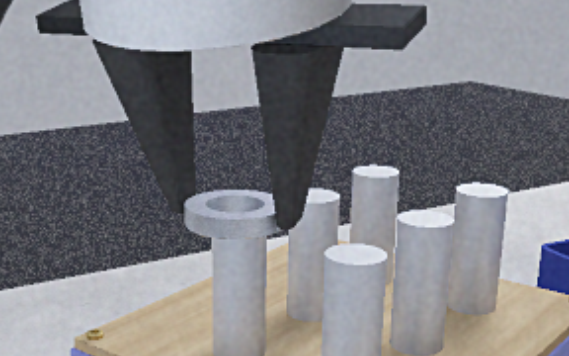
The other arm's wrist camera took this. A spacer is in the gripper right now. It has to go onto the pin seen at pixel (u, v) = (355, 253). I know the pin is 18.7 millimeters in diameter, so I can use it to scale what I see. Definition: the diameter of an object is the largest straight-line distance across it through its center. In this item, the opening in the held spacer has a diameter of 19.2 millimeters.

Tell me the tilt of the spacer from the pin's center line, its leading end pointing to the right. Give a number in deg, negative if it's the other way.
0
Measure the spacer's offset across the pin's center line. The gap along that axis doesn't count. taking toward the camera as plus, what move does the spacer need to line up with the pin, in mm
+15 mm
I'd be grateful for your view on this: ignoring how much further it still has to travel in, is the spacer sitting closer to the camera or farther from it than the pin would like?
farther
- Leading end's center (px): (235, 223)
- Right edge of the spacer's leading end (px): (285, 224)
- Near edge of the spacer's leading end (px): (231, 239)
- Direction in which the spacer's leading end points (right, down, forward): [0.02, 0.94, 0.33]
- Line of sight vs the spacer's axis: 72°
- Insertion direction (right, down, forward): [0.02, 0.94, 0.33]
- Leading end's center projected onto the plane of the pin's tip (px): (235, 235)
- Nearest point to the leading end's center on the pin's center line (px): (356, 241)
